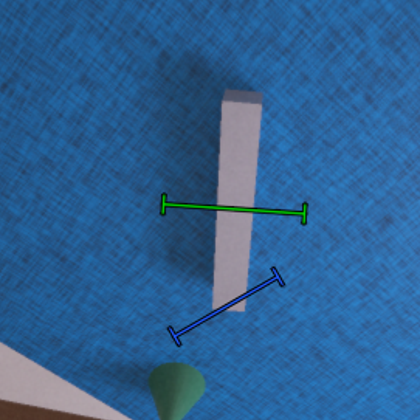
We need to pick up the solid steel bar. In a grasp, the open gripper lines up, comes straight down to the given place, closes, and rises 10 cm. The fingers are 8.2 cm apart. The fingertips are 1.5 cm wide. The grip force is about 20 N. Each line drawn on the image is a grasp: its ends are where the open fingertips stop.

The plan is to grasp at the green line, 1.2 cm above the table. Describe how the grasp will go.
It's held firmly, and lifts cleanly.
